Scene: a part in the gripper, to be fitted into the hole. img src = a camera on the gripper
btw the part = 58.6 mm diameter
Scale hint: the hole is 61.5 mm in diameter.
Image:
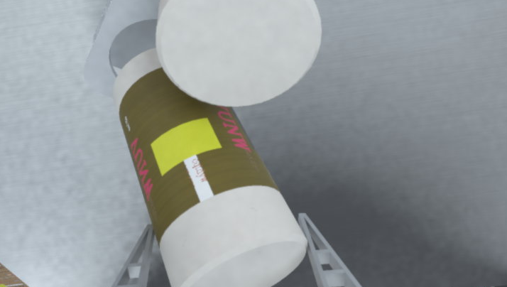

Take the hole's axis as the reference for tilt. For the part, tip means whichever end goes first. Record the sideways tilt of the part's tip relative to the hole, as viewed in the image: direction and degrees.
Left, 19°
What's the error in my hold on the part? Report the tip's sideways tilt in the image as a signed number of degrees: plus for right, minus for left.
-19°
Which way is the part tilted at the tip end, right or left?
Left
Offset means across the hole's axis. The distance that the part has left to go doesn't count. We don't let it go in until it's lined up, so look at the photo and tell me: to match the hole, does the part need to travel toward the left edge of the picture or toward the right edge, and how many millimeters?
Toward the left edge, 3.1 mm
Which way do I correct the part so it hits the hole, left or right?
left
